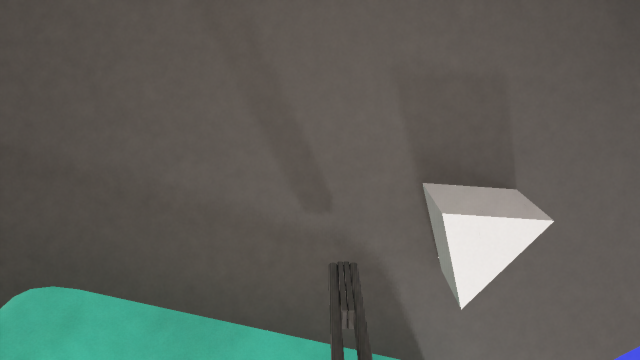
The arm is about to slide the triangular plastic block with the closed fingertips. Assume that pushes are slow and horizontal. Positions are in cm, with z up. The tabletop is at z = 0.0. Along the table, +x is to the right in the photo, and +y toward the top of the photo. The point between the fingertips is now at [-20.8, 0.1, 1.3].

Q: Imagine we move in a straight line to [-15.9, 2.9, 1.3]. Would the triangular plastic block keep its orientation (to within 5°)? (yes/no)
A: no
